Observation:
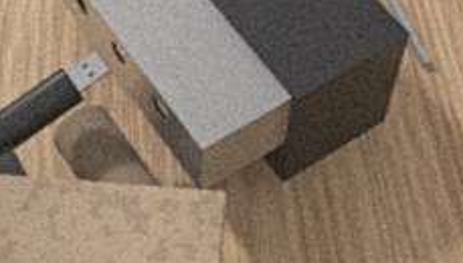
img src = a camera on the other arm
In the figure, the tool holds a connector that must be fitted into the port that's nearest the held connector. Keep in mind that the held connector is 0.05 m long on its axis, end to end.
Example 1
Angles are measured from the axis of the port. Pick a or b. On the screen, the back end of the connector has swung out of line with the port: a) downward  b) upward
a
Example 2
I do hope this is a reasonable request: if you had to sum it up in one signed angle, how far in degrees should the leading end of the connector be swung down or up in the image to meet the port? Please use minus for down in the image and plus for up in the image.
-8.1°
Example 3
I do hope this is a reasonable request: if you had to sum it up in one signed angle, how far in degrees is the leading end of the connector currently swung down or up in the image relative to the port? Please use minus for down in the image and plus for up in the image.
+8.1°
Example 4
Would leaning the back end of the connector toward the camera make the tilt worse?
No
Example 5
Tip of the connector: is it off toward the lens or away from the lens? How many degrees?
Toward the lens, 13.0°
